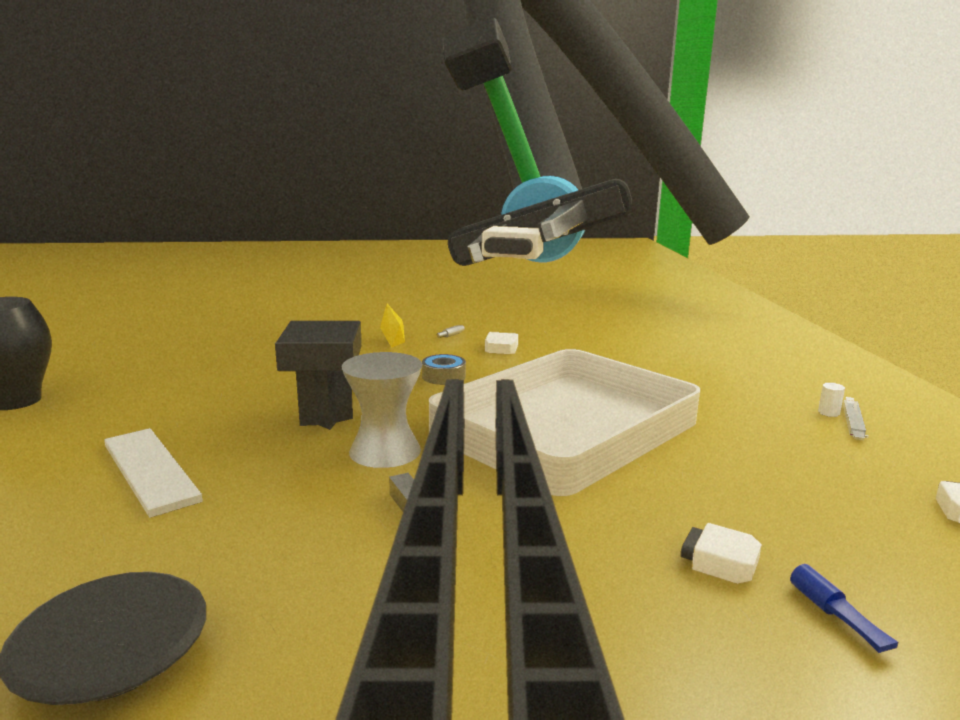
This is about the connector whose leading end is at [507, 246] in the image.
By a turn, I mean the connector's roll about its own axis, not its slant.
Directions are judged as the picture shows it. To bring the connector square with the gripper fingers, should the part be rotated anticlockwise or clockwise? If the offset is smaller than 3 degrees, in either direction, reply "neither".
Anticlockwise
